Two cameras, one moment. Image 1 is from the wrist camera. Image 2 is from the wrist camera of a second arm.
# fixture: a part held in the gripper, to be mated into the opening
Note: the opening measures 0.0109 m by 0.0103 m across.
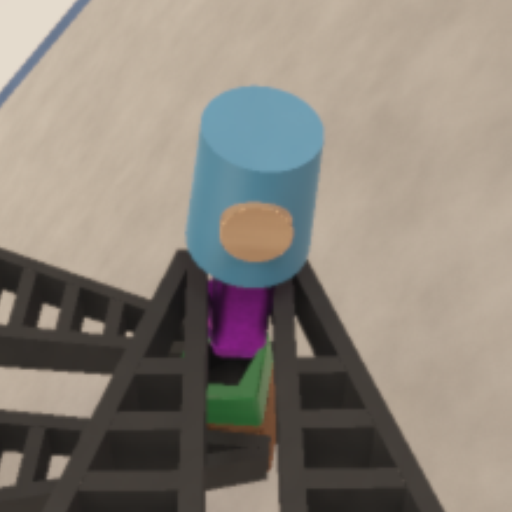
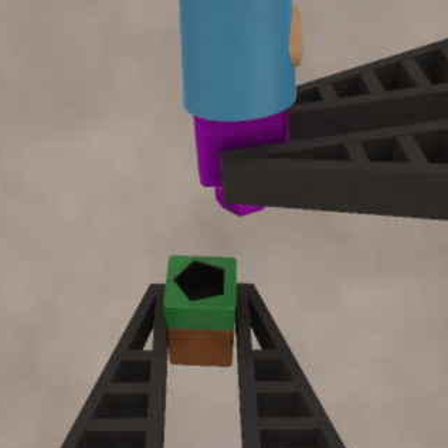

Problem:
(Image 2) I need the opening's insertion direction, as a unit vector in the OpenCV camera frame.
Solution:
[0.00, 0.56, 0.83]

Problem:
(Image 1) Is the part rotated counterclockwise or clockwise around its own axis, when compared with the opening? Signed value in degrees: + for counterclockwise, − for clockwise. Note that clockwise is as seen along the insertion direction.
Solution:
+9.3

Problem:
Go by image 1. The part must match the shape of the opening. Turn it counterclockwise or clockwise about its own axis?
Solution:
clockwise

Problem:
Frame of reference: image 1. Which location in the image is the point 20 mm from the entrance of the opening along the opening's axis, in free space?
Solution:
(203, 281)

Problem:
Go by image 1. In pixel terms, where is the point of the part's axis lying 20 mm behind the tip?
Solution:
(247, 239)

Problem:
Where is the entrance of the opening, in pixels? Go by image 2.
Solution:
(201, 280)

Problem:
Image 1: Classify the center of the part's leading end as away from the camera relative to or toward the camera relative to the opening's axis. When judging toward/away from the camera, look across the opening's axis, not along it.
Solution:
toward

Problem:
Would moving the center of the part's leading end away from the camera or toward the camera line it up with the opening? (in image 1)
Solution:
away

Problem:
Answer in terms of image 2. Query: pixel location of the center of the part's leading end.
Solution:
(243, 204)

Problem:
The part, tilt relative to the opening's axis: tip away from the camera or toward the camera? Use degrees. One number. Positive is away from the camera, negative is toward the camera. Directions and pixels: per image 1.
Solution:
-0.8

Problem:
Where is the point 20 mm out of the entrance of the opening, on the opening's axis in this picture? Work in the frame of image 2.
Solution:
(199, 210)

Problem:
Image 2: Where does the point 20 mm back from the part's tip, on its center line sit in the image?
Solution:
(239, 101)

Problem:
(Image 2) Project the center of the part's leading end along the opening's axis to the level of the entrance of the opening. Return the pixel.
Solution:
(240, 261)

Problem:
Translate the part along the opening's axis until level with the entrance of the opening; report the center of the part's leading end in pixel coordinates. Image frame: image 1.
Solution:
(246, 402)

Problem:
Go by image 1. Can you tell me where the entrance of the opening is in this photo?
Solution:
(221, 361)

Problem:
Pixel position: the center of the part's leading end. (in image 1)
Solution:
(234, 339)

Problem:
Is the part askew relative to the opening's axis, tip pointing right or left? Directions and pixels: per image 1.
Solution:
left

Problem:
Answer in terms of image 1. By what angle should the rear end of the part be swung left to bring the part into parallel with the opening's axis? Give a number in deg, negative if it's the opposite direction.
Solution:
+12.7

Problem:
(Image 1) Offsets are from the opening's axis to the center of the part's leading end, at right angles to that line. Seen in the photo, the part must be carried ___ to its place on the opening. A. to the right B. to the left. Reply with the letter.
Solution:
B

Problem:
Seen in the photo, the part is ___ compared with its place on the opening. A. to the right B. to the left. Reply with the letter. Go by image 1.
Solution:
A

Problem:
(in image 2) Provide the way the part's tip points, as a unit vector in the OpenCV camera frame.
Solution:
[0.07, 0.72, 0.69]

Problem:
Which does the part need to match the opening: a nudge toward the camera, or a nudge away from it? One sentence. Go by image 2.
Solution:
It needs a nudge toward the camera.
